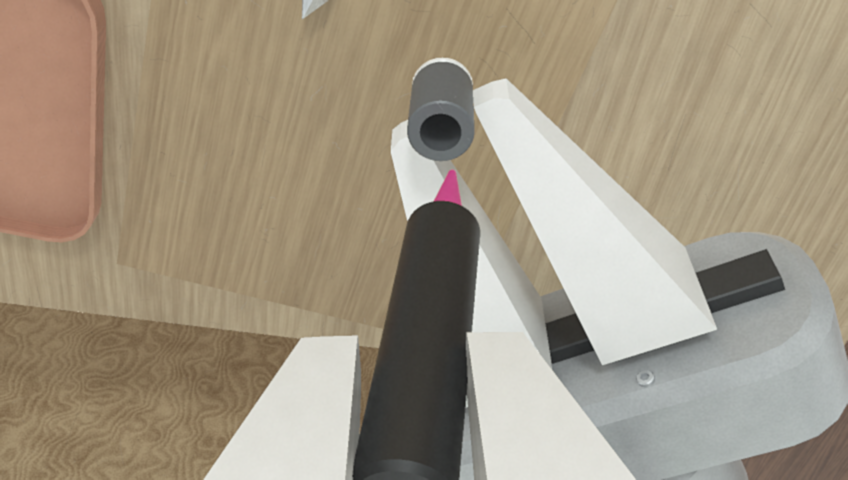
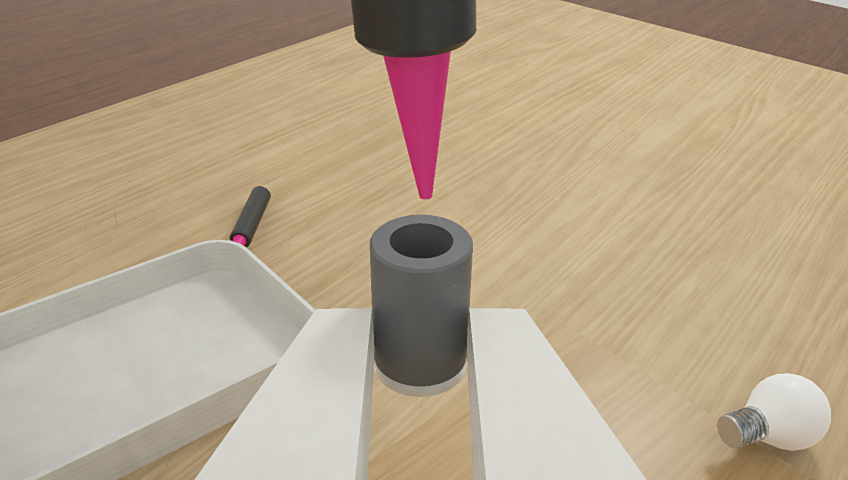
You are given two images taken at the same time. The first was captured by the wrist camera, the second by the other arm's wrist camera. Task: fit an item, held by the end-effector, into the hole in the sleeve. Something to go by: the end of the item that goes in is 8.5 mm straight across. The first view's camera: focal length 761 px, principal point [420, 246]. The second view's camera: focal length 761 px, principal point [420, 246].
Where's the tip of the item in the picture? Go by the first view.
[452, 173]
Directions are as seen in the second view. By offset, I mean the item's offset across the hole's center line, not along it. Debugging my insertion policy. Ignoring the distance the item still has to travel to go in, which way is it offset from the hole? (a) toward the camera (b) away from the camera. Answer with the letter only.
a
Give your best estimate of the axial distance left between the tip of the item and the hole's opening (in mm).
10.2 mm
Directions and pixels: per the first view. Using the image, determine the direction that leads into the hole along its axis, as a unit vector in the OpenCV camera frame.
[0.04, -0.59, 0.81]
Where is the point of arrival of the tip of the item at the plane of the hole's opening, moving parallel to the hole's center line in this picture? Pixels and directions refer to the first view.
[452, 149]
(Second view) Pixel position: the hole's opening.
[421, 240]
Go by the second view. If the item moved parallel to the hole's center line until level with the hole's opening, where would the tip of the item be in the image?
[425, 260]
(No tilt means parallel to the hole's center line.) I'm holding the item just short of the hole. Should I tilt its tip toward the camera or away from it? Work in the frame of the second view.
Away from the camera.
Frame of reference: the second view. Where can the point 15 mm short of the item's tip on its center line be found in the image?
[419, 87]
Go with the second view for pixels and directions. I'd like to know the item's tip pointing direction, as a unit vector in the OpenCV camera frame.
[0.06, 0.84, 0.53]
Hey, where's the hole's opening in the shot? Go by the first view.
[440, 132]
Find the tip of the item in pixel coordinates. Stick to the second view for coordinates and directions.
[425, 196]
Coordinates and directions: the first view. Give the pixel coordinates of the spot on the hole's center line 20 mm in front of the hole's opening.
[438, 179]
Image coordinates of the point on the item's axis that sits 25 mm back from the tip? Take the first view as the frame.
[441, 241]
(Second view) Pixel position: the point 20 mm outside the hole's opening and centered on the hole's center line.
[422, 112]
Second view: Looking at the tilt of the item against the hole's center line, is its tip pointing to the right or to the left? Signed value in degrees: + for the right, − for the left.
4
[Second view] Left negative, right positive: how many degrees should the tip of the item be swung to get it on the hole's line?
-4°
